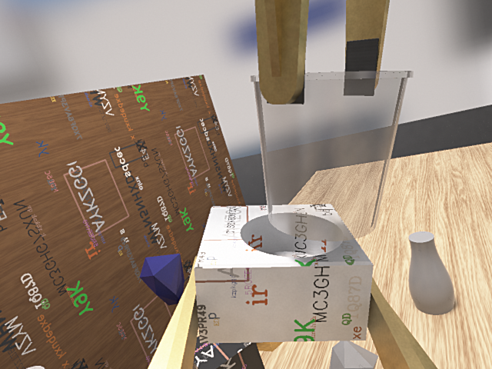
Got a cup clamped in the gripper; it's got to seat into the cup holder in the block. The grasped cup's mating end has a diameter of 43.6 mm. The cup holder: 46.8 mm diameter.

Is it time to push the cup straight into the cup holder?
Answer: Not yet. Shift the cup 13 mm left and 8 mm to the far side. Then push it straight in.
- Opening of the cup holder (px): [290, 231]
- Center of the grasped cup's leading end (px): [320, 217]
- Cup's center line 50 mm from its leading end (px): [326, 93]
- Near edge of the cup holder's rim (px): [287, 257]
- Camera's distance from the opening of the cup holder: 15.4 cm
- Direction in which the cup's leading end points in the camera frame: [0.02, 0.96, 0.29]
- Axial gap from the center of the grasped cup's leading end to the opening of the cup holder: 11 mm
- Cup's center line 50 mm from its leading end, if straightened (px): [326, 93]
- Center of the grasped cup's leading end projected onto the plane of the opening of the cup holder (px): [319, 241]
